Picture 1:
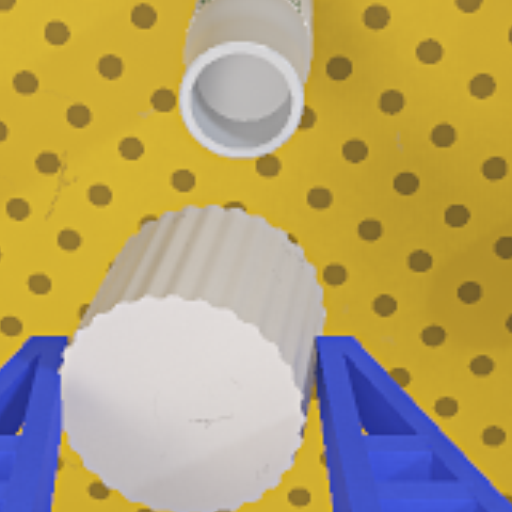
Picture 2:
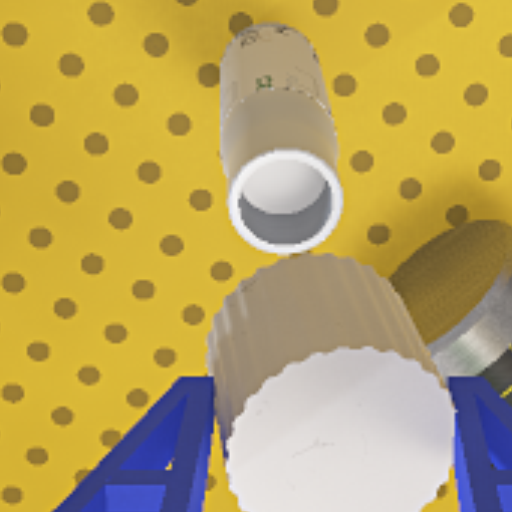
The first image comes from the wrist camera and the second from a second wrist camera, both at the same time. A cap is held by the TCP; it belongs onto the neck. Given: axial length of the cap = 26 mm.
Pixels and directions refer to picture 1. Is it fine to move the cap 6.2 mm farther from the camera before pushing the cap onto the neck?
Not yet. That move goes the wrong way. Tilt the cap's back end 6.0° right, pivoting on its leading end. Move the cap 6.2 mm closer to the camera. Then push it straight on.
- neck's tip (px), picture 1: (240, 101)
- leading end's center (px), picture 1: (215, 305)
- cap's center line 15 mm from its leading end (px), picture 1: (194, 362)
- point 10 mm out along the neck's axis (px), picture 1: (238, 121)
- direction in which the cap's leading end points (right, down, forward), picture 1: [0.19, -0.34, 0.92]
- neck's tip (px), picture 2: (285, 203)
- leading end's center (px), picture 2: (309, 345)
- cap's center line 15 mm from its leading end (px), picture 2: (328, 403)
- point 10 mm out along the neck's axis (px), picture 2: (288, 225)
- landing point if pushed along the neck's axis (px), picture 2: (286, 173)
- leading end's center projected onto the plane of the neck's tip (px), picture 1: (238, 134)
